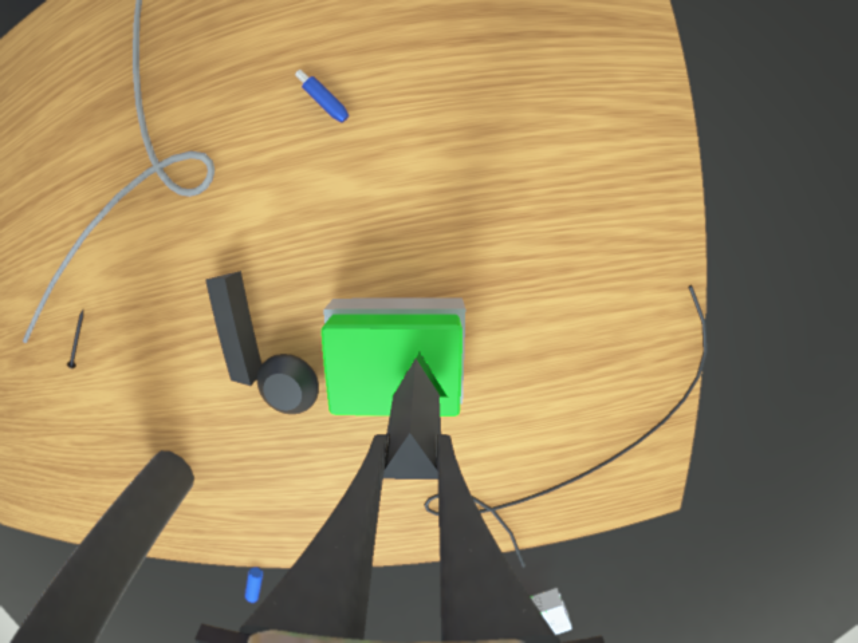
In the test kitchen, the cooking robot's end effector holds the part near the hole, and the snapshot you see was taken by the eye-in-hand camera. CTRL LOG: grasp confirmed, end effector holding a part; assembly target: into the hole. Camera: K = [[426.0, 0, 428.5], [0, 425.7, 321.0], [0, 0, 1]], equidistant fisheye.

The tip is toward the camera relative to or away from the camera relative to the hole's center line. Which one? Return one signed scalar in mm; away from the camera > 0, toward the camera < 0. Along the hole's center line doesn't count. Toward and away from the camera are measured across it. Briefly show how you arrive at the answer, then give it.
Tip at (416, 383), hole at (419, 382)
Gap along the axis ≈ 8.2 mm
Pushed straight in, it lands at (416, 377)
Its miss has a component of 4.7 px toward the camera
Scale that way ≈ 1.53 px/mm
Offset = 4.7 / 1.53 = 3.1 mm
Final answer: -3.1

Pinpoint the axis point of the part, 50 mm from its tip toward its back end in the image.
(412, 429)

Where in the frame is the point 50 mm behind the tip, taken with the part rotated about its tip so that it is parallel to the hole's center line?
(413, 429)
